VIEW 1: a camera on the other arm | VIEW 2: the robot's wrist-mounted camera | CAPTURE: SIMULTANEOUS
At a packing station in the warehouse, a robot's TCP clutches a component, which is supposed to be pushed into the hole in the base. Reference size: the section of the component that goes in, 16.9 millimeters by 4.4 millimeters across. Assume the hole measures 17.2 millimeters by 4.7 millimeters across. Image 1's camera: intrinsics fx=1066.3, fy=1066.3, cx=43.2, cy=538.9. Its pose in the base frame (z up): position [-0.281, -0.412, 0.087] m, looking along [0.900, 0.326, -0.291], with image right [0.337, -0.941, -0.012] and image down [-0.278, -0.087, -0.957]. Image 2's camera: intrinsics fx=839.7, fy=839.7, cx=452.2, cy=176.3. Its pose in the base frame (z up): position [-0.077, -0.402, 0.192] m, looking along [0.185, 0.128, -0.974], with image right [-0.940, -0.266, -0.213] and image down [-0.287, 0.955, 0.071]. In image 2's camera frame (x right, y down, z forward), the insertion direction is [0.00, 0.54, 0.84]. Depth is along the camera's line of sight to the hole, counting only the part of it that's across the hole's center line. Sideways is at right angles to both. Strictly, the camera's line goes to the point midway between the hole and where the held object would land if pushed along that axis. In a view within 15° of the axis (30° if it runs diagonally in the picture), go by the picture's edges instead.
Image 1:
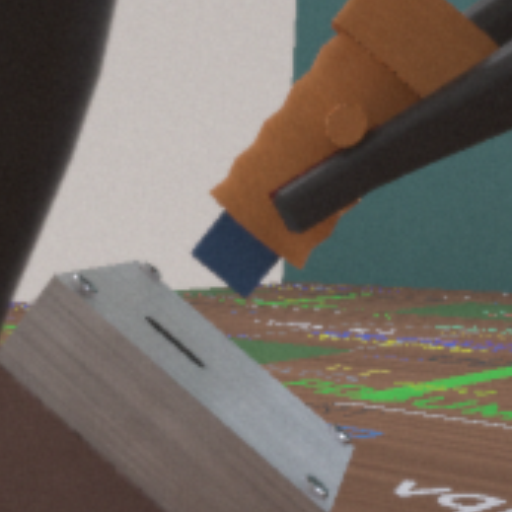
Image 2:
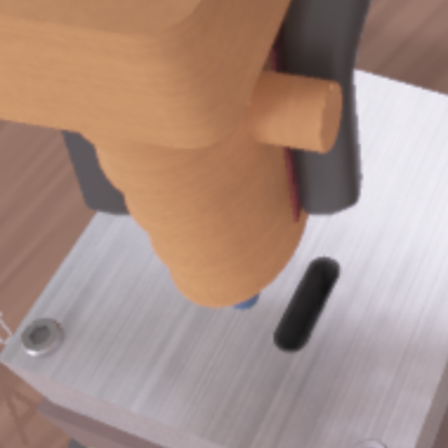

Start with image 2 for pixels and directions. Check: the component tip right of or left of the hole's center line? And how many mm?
Left, 5.0 mm
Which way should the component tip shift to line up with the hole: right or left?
Right
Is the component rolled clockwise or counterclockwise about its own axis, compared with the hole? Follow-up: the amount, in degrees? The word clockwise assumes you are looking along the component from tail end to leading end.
Counterclockwise, 8.8°
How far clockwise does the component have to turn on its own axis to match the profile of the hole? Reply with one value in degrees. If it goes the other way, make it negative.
+8.8
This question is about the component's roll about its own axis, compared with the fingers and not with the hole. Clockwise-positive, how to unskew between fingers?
-11.1°
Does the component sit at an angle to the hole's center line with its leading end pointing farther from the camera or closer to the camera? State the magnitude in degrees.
Closer, 0.2°
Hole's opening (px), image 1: (175, 342)
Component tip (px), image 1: (218, 275)
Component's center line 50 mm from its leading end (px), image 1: (373, 86)
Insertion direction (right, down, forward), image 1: [-0.58, 0.69, 0.43]
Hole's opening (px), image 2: (307, 303)
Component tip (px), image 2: (257, 261)
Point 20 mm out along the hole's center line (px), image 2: (288, 248)
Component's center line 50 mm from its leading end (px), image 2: (164, 40)
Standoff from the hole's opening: 17.0 mm
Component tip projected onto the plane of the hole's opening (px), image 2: (277, 307)
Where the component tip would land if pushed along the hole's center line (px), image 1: (171, 333)
